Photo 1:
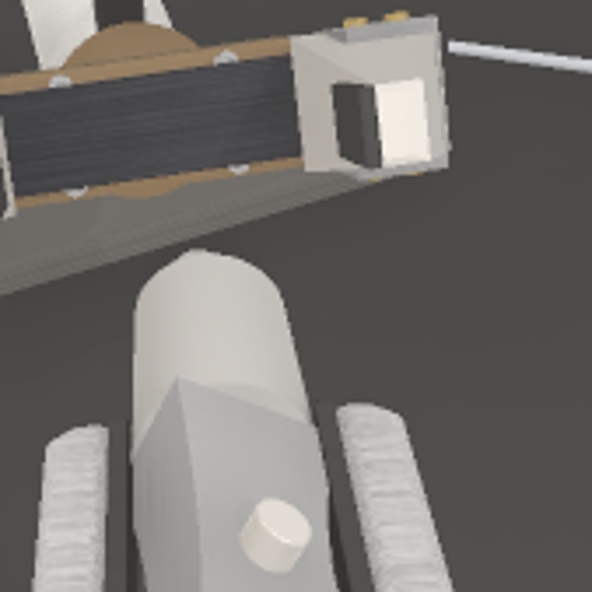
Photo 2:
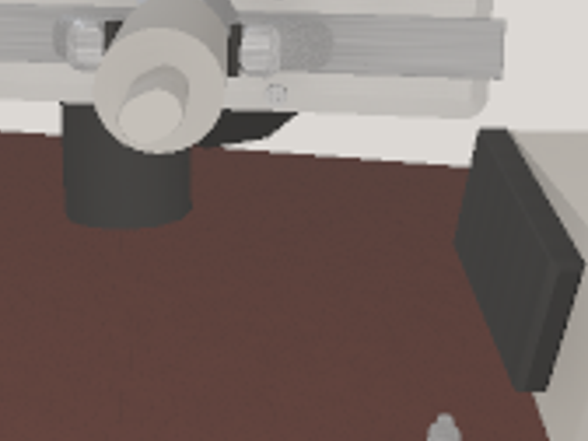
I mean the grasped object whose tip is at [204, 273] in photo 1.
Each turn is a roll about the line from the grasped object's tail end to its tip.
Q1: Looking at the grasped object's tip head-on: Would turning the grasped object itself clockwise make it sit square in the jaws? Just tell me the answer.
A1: yes

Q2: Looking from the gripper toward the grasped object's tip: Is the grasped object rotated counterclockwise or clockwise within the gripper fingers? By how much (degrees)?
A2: clockwise, 29°

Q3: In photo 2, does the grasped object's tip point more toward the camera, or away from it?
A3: toward
